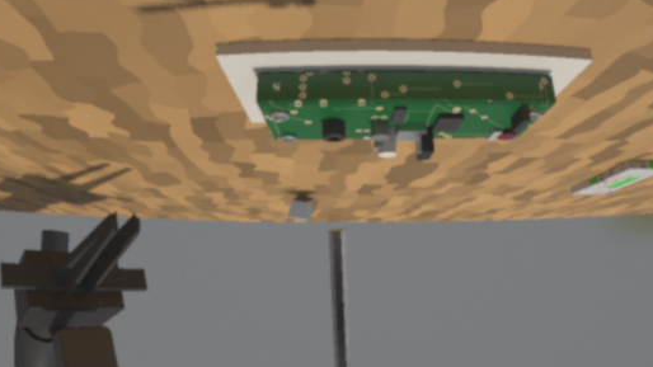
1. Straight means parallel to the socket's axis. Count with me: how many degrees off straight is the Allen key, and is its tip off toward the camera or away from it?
12 degrees, toward the camera.
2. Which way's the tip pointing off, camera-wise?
Toward the camera.
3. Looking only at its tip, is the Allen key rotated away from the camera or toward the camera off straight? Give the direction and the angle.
Toward the camera, 12°
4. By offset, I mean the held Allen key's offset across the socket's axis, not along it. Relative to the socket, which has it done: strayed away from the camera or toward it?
toward
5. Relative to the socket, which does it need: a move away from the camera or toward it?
away
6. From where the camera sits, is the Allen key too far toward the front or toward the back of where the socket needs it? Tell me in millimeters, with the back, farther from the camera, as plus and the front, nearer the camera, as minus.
-29.1 mm
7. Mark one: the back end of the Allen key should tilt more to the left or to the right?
left
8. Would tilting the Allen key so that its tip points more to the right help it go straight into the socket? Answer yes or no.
yes
